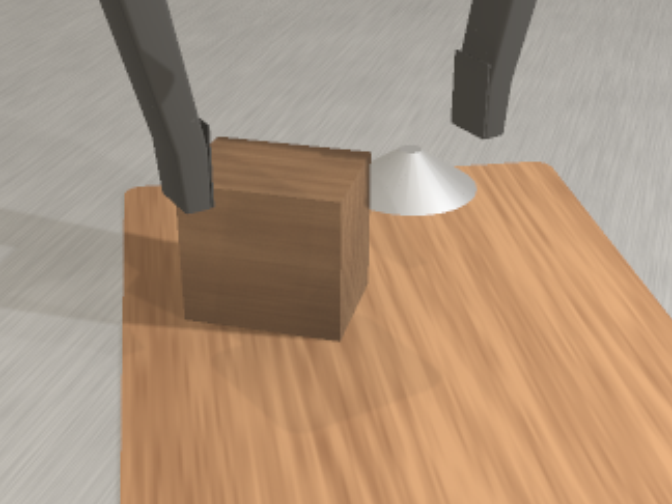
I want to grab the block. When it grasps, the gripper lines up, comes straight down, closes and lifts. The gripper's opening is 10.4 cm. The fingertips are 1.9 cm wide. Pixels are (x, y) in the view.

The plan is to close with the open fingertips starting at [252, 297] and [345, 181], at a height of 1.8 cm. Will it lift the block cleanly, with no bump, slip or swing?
Yes
